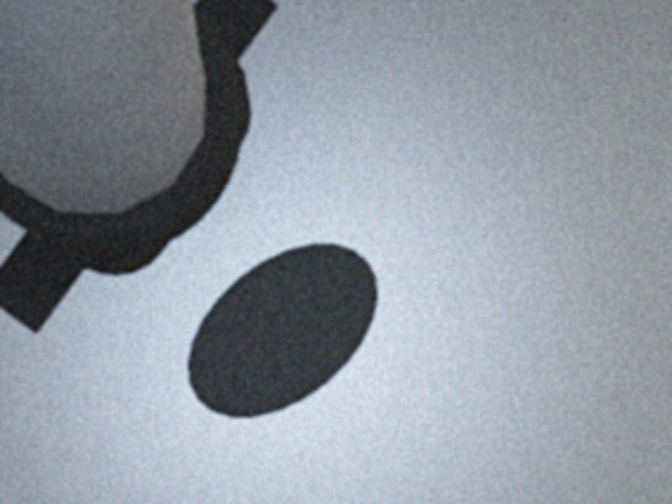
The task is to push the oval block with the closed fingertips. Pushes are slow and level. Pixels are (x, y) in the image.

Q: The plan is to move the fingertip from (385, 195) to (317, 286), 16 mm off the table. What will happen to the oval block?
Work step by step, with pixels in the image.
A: In the image, it goes mostly down.
The center of mass is at (283, 330).
The push's line passes through the center of mass.
Pushing down, through the center of mass, slides it with almost no turn.
Answer: It slides along with almost no turn.
